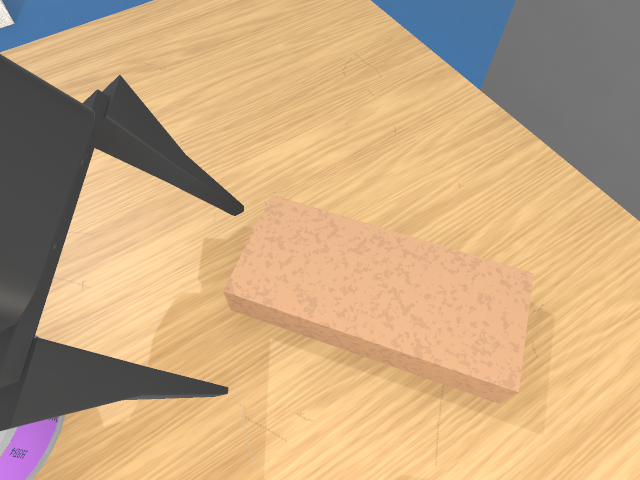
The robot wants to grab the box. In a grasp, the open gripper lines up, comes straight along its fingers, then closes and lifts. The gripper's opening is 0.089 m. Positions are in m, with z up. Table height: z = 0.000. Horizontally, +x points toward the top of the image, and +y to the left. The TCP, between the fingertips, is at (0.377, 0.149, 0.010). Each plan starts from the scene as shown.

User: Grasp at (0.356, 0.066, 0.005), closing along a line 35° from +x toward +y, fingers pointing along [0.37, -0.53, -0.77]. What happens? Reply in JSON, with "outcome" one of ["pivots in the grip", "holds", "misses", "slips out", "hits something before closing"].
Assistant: {"outcome": "hits something before closing"}

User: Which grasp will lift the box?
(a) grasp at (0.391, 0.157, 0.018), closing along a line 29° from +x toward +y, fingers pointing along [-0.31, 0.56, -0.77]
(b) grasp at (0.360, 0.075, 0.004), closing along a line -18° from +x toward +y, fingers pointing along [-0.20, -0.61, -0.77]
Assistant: (b)

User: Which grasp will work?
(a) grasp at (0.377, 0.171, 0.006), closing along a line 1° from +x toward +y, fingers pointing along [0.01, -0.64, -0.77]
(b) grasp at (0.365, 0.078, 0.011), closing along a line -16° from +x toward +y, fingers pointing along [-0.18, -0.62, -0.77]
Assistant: (b)
